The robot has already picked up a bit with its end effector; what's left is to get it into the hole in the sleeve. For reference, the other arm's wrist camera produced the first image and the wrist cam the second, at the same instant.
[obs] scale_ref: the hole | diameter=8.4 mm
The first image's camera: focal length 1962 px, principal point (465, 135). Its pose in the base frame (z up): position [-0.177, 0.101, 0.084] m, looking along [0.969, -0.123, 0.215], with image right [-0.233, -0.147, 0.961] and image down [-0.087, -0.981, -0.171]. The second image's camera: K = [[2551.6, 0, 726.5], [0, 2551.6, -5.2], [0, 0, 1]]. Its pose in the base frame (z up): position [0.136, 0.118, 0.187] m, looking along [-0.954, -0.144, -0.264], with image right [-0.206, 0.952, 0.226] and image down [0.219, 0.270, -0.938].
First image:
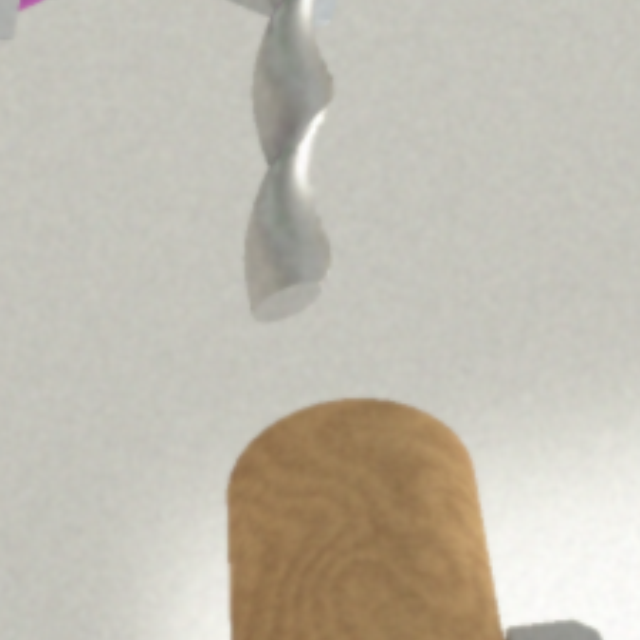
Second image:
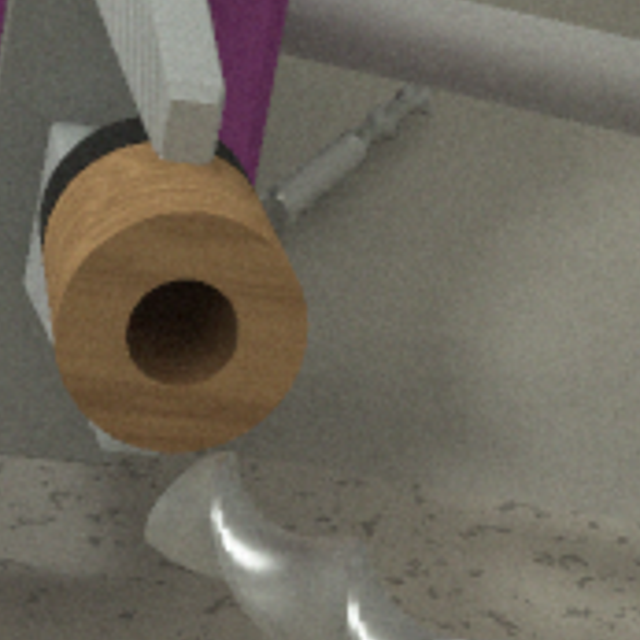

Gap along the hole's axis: 25 mm
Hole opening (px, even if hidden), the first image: (352, 493)
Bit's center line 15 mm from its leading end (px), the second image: (283, 565)
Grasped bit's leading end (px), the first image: (287, 302)
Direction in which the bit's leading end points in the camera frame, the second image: [-0.55, -0.11, 0.82]

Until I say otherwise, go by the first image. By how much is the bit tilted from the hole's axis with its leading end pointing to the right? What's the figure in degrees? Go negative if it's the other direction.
-5
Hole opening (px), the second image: (183, 333)
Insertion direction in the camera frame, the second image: [-0.29, -0.17, 0.94]
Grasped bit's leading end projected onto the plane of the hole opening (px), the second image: (160, 381)
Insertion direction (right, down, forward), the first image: [0.12, 0.55, -0.83]

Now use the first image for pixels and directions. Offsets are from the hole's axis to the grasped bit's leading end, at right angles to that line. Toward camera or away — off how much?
1 mm away from the camera.
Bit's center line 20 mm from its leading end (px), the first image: (292, 126)
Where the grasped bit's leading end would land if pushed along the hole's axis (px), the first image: (301, 508)
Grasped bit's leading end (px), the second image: (190, 498)

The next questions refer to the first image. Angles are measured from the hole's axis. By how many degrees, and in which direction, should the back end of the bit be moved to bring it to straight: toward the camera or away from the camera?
16°, away from the camera

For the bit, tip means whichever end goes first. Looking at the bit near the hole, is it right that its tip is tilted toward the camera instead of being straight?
No
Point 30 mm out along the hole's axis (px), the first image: (328, 254)
